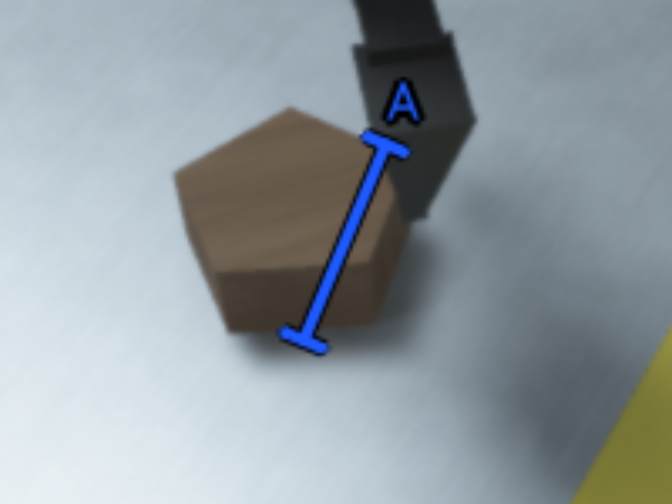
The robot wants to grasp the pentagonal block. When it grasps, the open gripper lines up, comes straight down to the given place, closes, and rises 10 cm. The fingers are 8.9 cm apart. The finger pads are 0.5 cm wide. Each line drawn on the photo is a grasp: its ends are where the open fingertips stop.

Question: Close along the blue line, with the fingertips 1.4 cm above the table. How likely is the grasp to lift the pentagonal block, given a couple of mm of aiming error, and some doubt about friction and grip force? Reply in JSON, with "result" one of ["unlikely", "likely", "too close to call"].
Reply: {"result": "likely"}
